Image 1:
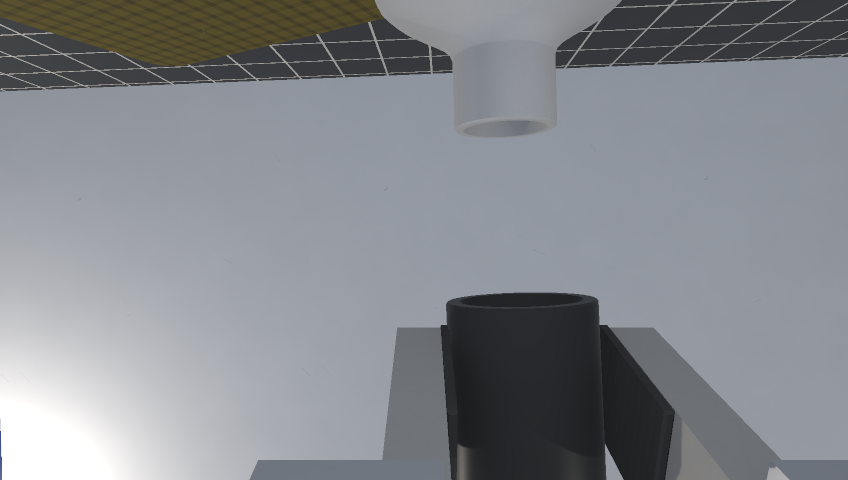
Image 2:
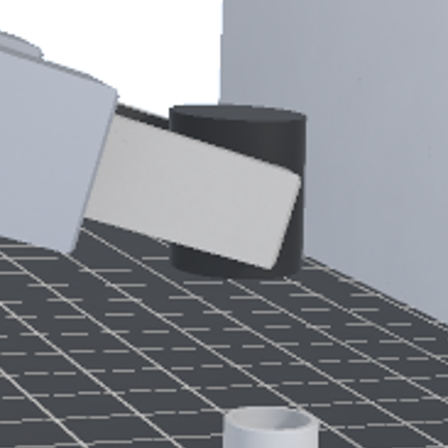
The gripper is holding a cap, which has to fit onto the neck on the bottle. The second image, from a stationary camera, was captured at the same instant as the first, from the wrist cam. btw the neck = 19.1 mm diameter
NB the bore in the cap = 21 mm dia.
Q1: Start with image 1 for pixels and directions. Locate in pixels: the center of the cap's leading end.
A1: (520, 299)
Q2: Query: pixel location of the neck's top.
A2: (505, 129)
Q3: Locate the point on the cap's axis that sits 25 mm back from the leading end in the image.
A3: (526, 445)
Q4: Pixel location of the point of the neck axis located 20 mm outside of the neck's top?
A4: (508, 235)
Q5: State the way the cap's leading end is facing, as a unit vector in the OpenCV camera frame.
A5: [-0.04, -1.00, 0.01]
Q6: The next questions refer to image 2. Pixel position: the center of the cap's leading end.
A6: (236, 266)
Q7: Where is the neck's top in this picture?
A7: (271, 418)
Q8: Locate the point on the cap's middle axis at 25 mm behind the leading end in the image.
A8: (238, 136)
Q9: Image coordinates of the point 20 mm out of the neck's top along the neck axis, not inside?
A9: (276, 321)
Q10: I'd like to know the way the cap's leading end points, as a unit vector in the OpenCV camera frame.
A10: [-0.08, 0.94, 0.32]
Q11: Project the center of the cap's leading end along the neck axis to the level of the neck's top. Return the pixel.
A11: (229, 419)
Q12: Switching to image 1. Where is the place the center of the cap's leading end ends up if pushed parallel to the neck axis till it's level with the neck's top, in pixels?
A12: (515, 119)
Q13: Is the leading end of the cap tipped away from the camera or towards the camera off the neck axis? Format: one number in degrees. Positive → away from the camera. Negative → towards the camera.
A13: 1
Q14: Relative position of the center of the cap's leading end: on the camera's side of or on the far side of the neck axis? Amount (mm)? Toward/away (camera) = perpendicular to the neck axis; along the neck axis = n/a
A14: camera's side, 8.6 mm
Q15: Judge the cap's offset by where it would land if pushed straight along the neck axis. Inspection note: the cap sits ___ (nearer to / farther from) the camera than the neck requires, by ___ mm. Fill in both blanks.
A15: Nearer to, 8.6 mm
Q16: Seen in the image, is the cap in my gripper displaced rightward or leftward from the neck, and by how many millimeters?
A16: Rightward, 1.9 mm
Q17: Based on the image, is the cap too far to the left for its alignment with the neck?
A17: No
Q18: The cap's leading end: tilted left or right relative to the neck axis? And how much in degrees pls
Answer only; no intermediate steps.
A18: left, 1°
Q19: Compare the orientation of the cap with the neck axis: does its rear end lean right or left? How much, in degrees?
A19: right, 1°
